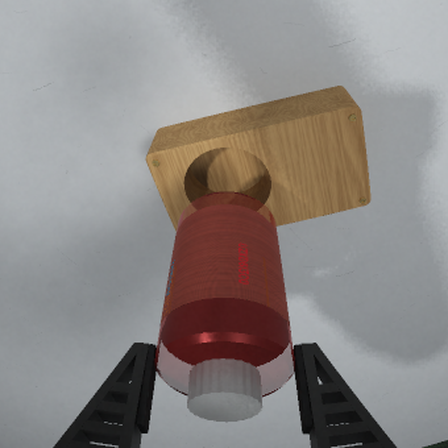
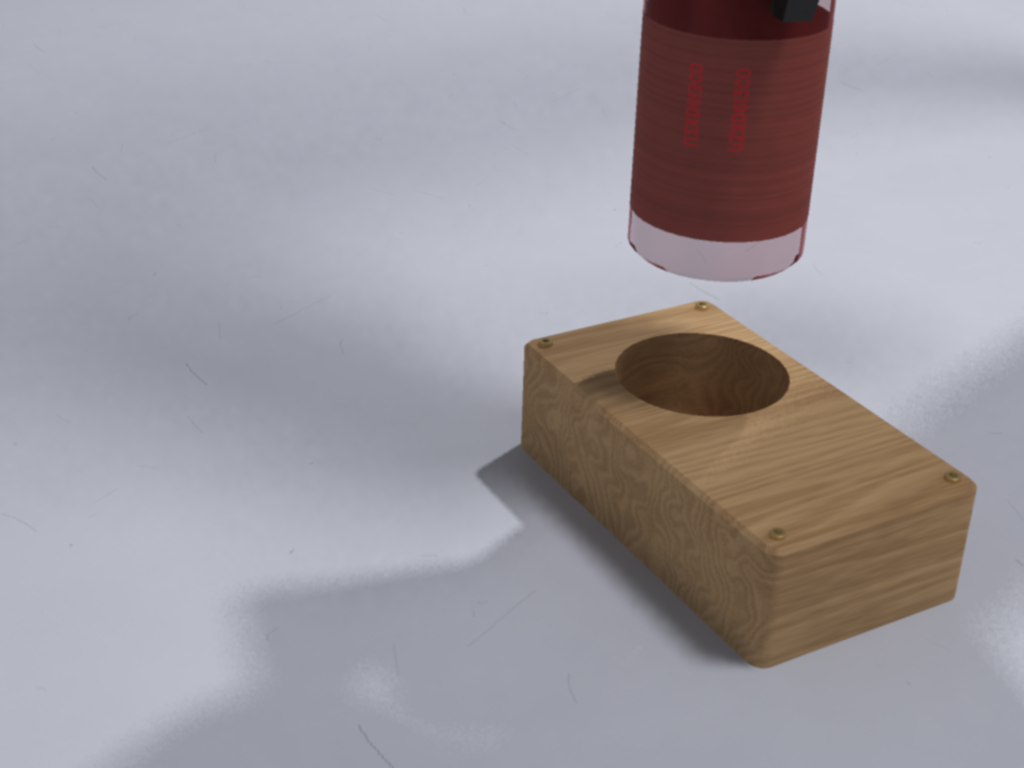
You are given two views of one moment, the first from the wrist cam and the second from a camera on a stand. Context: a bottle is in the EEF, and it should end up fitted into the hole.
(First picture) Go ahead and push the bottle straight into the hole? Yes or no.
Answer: Yes. It's lined up and straight, so push it straight in.
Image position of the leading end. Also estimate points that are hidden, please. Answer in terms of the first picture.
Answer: (227, 229)
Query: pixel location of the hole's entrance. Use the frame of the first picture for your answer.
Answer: (227, 186)
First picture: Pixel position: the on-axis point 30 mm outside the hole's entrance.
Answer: (226, 220)
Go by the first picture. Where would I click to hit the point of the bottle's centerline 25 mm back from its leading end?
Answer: (226, 267)
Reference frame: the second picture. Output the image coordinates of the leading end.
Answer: (714, 247)
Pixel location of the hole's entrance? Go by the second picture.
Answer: (701, 372)
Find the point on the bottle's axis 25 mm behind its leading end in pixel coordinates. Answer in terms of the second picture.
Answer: (723, 156)
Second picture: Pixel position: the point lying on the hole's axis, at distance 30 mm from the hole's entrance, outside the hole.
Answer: (711, 272)
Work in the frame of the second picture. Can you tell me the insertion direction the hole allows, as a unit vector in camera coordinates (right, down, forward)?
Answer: [-0.03, 0.87, 0.49]
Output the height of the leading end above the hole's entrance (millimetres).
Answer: 37
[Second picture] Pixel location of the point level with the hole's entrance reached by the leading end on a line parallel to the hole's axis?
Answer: (702, 373)
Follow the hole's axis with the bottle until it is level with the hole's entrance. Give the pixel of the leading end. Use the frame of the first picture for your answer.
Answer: (228, 186)
